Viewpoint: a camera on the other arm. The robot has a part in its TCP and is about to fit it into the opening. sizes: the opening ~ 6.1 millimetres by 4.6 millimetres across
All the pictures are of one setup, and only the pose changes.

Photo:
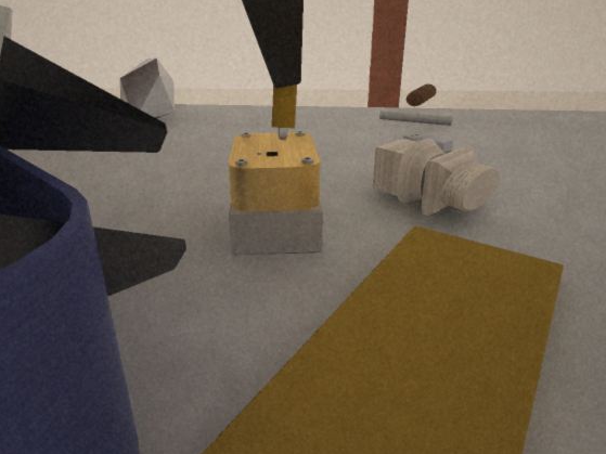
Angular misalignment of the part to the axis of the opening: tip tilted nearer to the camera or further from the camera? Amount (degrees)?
nearer, 14 deg
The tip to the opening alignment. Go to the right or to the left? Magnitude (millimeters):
left, 4 mm
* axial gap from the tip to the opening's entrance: 9 mm

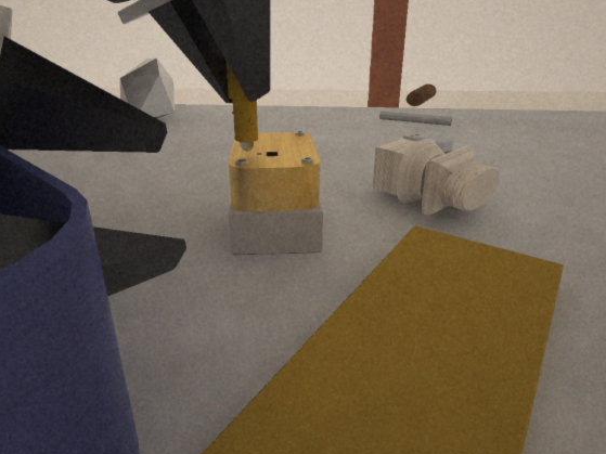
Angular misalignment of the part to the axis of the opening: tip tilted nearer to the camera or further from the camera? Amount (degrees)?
0 deg
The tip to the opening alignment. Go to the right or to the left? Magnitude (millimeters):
right, 11 mm
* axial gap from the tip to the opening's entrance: 2 mm

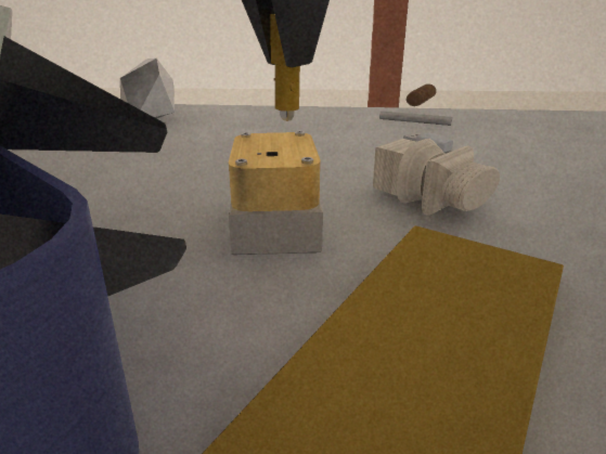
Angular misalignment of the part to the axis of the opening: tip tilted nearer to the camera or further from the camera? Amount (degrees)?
further, 1 deg
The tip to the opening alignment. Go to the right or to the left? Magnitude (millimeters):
left, 6 mm
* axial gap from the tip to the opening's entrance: 15 mm

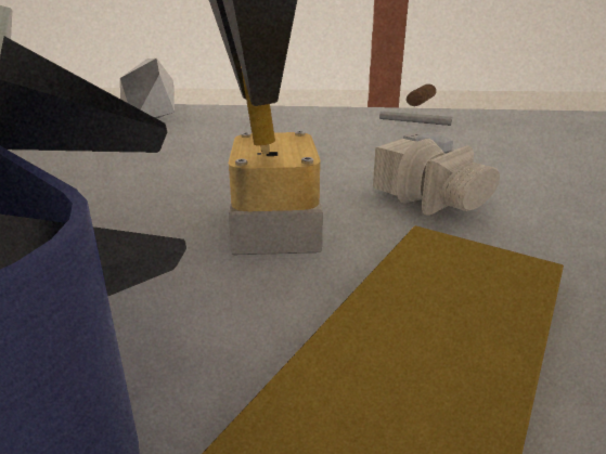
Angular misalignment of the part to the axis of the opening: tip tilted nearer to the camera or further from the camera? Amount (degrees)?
0 deg
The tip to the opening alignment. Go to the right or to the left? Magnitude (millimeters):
right, 2 mm
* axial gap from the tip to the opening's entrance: 1 mm
